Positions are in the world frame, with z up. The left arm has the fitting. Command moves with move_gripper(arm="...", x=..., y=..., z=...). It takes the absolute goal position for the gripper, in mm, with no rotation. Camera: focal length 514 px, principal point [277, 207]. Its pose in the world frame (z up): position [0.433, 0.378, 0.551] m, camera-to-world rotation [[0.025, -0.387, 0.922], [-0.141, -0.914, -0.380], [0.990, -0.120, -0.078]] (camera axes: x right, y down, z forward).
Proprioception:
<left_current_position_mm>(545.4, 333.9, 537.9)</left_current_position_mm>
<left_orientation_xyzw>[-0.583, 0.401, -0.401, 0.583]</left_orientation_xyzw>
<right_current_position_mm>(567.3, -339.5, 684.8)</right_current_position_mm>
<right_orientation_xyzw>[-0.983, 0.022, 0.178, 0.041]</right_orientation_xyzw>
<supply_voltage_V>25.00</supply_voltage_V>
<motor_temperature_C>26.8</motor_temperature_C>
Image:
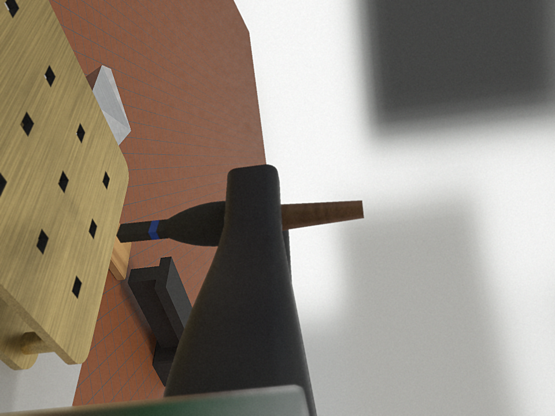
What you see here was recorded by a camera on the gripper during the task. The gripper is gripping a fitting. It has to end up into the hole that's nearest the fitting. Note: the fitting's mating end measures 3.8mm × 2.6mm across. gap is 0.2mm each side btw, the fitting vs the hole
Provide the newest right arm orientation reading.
[-0.983, 0.022, 0.178, 0.041]
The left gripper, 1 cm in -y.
move_gripper(arm="left", x=545.4, y=323.9, z=537.9)
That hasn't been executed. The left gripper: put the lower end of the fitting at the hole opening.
move_gripper(arm="left", x=550.6, y=333.8, z=529.2)
